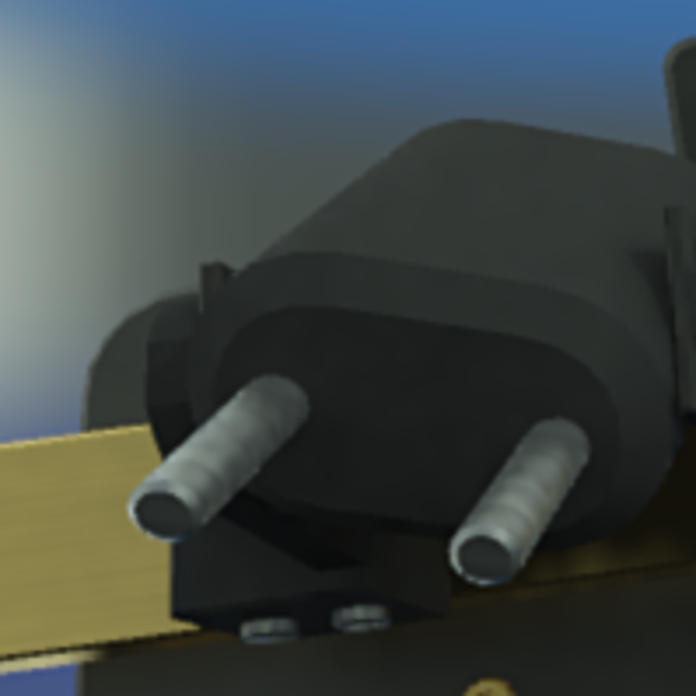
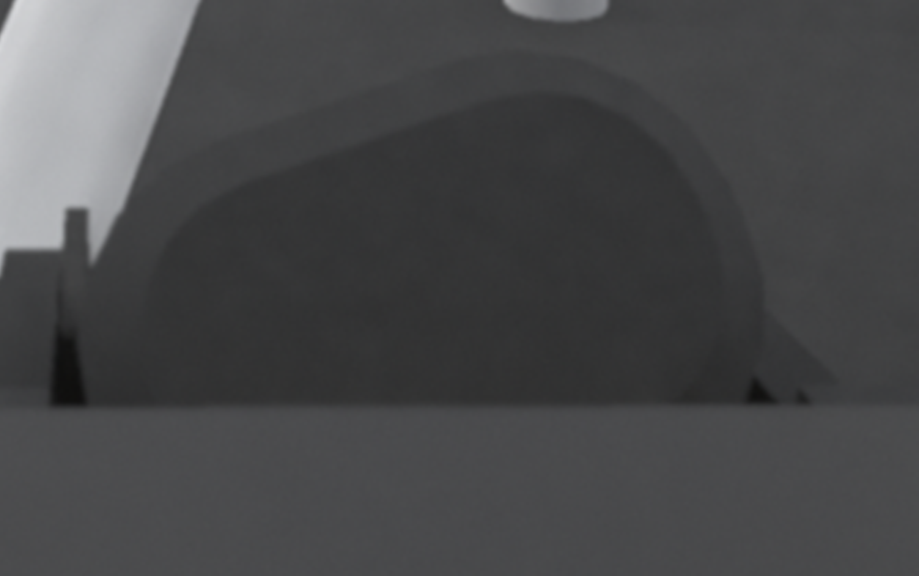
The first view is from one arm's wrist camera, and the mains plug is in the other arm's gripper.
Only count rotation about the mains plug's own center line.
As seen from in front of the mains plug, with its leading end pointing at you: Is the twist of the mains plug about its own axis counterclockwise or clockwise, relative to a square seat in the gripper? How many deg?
clockwise, 19°
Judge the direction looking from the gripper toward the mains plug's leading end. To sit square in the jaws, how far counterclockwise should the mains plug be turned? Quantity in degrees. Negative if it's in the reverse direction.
-19
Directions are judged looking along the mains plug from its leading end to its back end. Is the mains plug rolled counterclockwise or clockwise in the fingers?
clockwise
